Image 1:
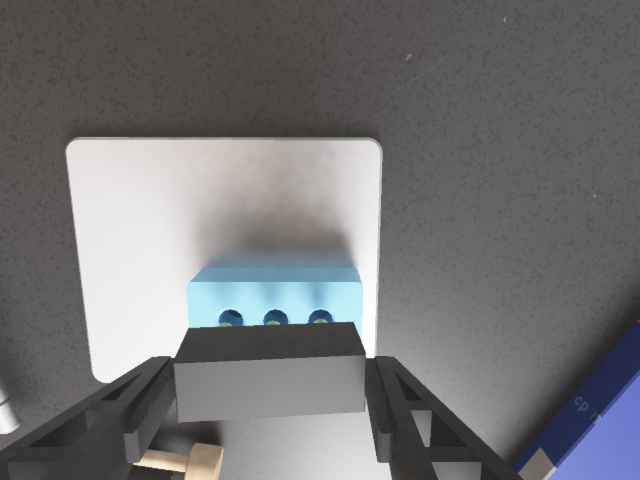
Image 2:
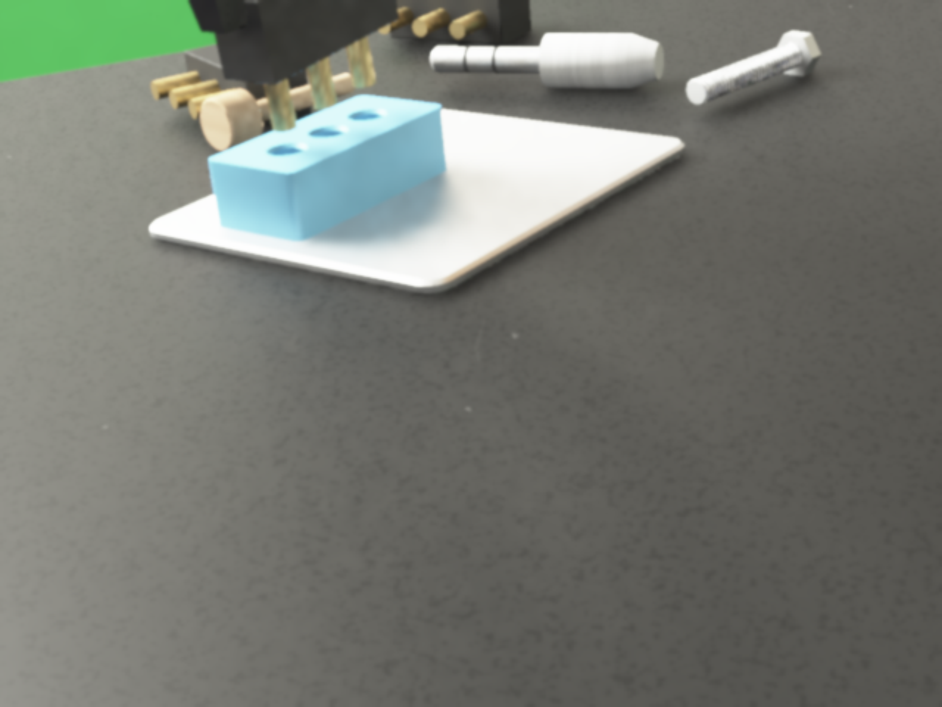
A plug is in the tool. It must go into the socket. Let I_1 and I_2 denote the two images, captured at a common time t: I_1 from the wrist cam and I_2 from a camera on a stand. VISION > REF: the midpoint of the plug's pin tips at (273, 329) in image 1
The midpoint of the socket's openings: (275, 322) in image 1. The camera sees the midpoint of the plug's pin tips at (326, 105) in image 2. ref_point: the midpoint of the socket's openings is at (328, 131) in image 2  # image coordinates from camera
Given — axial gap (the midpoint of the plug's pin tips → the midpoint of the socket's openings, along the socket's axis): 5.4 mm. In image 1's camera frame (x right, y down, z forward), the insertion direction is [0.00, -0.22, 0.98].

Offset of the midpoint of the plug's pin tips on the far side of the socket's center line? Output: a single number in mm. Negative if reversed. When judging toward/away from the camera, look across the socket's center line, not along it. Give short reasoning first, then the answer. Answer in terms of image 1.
Image 1: leading end at (273, 329), socket at (275, 322)
Image 2: leading end at (326, 105), socket at (328, 131)
Let g be the gap along the axis, d the offset away from image 1's camera, and s the offset to the right in image 1
s ≈ -0.1 mm
In image 1 it looks 1.9 mm out along the axis: 0.4 g + 0.92 d = 1.9
In image 2 it looks 5.1 mm out along the axis: 0.96 g + 0.23 d - 0.15 s = 5.1
Solving: g = 5.4 mm, d = -0.3 mm
Final answer: -0.3
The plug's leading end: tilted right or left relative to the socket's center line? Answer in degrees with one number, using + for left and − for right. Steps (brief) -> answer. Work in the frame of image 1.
Leading end at (273, 329)
20 mm back along its center line: (272, 369)
If it were straight, that would be at (263, 368)
The difference has a component of 8.8 px right
At about 4.76 px/mm, that's 8.8 / 4.76 = 1.8 mm
Its tail end leans asin(1.8 / 20) = 5° that way, so its leading end points left
Final answer: 5
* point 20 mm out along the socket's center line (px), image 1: (266, 358)
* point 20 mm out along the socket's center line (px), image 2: (315, 31)
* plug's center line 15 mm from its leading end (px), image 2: (311, 31)
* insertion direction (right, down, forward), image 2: [0.09, 0.91, 0.41]
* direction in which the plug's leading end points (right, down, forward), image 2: [0.15, 0.87, 0.47]
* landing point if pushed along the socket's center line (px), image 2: (329, 131)
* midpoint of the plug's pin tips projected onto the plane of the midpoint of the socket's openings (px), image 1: (275, 321)
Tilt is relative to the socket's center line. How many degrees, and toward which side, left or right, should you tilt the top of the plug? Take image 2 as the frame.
4 degrees, right
